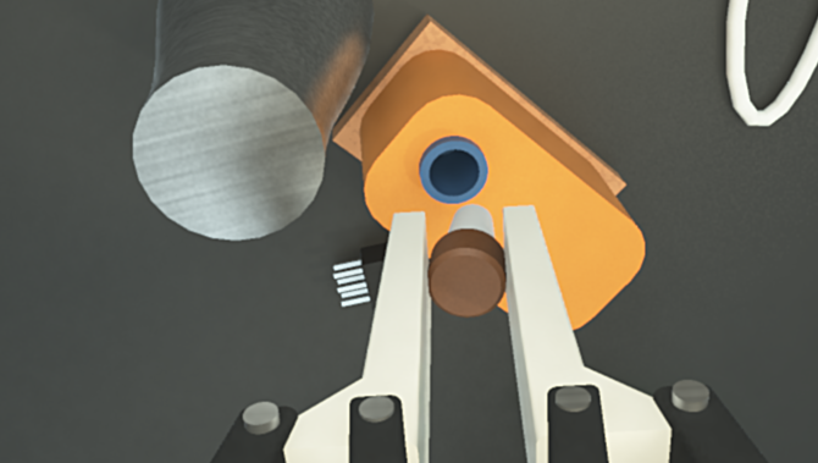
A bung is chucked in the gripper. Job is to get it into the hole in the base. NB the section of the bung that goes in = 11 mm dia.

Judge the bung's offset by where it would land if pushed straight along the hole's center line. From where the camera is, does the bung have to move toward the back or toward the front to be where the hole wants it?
front
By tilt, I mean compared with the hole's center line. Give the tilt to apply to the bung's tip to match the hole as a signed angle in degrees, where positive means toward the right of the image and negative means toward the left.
-11°
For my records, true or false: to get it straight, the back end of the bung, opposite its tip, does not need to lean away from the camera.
False
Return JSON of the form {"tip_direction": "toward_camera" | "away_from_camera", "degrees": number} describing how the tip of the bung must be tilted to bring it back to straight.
{"tip_direction": "toward_camera", "degrees": 4}
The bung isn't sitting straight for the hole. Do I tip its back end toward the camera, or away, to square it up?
Away
